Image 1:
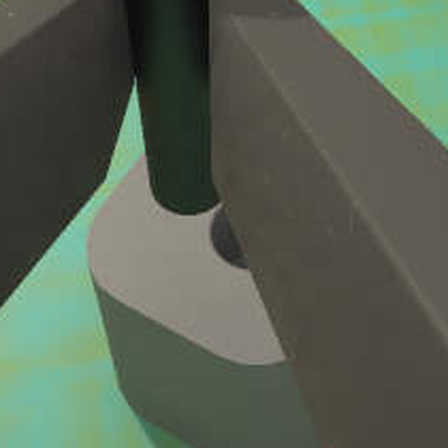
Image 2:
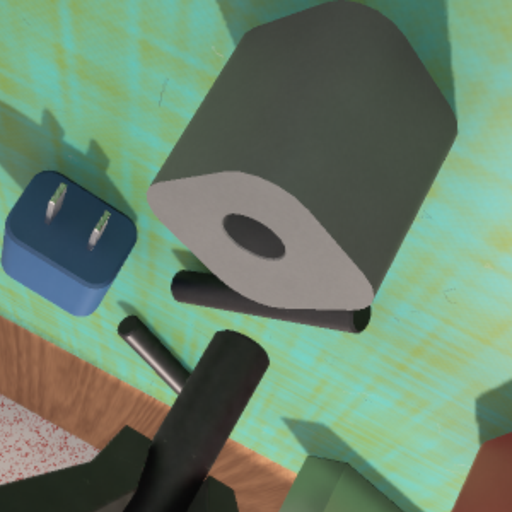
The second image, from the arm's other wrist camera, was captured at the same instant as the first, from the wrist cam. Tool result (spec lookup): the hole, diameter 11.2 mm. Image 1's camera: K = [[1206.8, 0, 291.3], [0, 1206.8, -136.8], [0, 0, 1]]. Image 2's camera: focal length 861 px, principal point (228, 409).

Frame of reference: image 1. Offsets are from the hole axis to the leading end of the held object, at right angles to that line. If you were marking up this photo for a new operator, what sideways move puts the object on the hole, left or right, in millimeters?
Right, 7.1 mm
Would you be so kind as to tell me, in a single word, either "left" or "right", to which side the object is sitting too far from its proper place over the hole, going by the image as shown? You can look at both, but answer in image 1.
left
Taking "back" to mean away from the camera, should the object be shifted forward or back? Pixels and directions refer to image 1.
back
